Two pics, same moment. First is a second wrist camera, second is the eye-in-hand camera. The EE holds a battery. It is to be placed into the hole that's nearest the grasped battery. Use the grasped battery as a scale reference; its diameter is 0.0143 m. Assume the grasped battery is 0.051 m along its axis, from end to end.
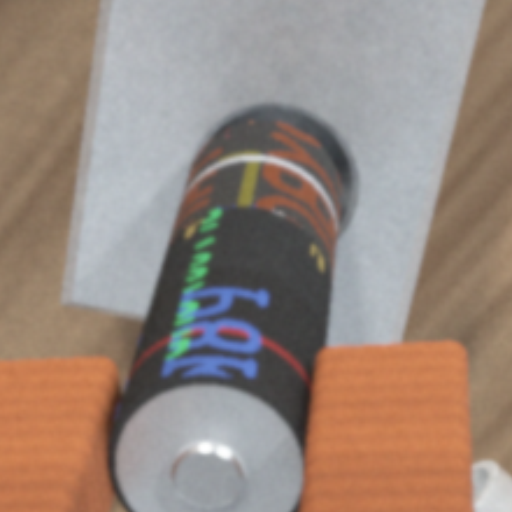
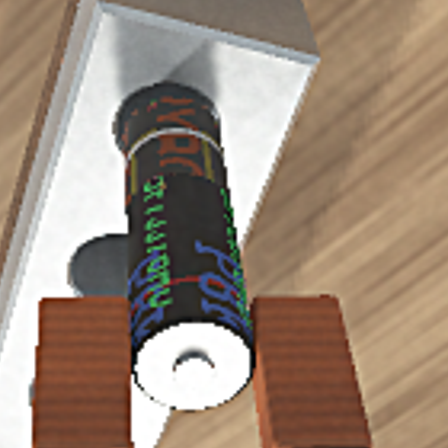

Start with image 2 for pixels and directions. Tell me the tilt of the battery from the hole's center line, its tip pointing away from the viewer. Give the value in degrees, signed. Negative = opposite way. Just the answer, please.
0
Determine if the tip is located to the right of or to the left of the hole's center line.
right
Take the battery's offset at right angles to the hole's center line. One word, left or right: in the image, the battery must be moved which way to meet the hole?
left
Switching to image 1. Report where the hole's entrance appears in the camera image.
[273, 186]
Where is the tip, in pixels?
[263, 193]
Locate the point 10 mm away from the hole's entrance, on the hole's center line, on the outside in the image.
[265, 228]
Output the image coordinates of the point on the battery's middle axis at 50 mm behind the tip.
[209, 469]
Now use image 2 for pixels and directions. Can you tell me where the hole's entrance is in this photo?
[166, 128]
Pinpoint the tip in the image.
[172, 138]
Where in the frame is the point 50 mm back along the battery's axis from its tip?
[193, 367]
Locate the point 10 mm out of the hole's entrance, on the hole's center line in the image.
[169, 164]
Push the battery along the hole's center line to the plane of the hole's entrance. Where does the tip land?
[171, 130]
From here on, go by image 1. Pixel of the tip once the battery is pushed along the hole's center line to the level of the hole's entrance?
[265, 183]
